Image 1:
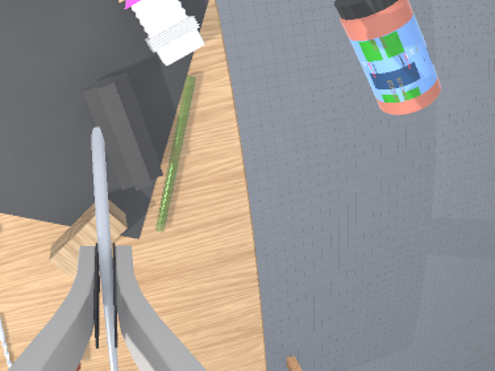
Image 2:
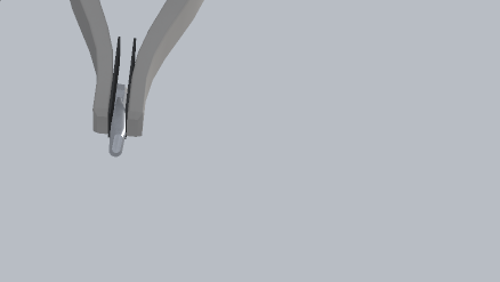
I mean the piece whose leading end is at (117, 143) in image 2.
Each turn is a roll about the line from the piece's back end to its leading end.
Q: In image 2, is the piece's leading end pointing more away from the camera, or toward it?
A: toward
